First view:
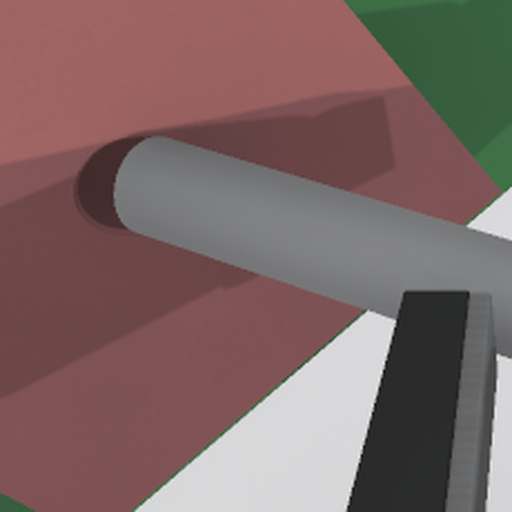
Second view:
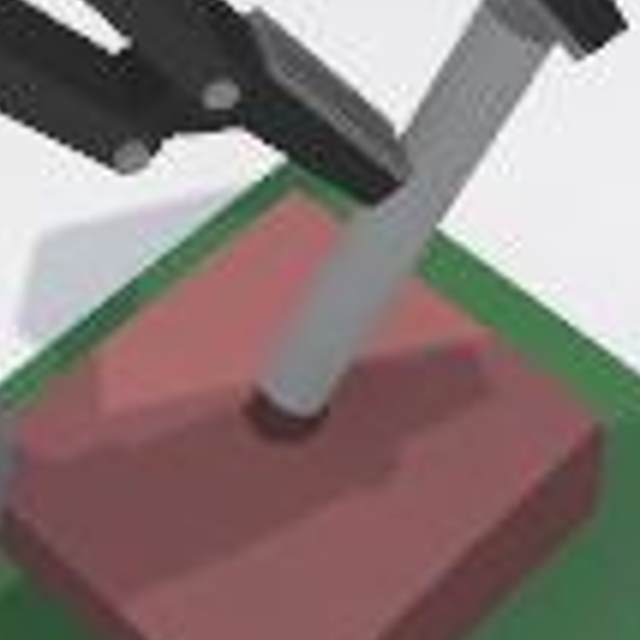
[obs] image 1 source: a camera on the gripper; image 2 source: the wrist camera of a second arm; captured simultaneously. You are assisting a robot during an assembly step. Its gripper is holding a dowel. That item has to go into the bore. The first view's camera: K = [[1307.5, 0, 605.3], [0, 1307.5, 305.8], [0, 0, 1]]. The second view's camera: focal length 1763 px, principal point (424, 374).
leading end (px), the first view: (152, 185)
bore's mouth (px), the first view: (133, 187)
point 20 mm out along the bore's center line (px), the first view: (181, 275)
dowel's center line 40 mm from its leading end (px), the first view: (423, 271)
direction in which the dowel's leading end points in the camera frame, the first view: [-0.88, -0.27, 0.38]
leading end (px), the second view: (291, 386)
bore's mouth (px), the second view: (286, 409)
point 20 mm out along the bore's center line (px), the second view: (274, 339)
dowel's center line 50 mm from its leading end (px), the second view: (427, 169)
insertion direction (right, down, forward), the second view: [0.04, 0.57, 0.82]
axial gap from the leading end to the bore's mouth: 3.4 mm
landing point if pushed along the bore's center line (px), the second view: (293, 398)
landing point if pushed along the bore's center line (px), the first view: (144, 171)

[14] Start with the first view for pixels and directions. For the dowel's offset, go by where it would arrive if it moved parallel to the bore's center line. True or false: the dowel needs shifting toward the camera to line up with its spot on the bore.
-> False

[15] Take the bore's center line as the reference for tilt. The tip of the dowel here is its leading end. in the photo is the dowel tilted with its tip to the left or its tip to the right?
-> left

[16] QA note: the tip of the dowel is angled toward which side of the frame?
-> Left
